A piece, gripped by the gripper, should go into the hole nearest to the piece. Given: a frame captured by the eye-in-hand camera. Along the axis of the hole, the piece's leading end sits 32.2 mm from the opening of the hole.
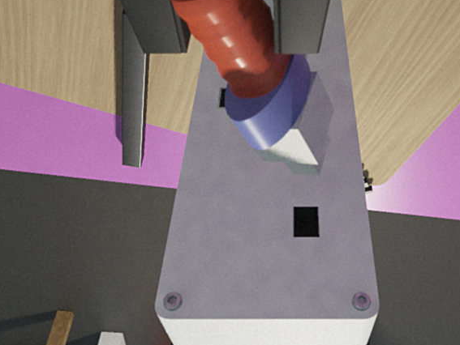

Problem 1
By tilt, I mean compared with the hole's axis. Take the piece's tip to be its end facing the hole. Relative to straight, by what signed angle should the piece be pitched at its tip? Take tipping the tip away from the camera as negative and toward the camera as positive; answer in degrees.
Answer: +7°
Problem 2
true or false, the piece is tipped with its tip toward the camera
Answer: false
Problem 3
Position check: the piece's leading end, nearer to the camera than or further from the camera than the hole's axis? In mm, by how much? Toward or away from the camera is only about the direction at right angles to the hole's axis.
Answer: further, 1 mm
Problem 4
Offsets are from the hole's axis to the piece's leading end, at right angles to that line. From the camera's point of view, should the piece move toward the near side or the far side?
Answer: Toward the near side.
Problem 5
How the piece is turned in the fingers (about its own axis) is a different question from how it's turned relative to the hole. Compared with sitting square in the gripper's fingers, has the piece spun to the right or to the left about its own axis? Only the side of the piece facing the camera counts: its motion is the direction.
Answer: left
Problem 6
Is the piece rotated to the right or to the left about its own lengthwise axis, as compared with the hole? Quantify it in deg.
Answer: left, 19°
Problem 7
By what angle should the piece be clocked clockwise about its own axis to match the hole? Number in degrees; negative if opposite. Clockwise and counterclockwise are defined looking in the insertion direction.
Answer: -19
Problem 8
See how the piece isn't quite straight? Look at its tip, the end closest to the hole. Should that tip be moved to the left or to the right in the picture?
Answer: Left
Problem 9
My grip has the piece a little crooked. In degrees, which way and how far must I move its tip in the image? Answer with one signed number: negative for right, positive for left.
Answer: 20°
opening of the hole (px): (306, 221)
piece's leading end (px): (311, 157)
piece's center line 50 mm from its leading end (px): (236, 28)
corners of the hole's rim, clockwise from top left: (293, 206), (318, 206), (319, 237), (293, 237)
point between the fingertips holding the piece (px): (232, 38)
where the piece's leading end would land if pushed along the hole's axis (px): (308, 219)
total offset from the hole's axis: 1 mm
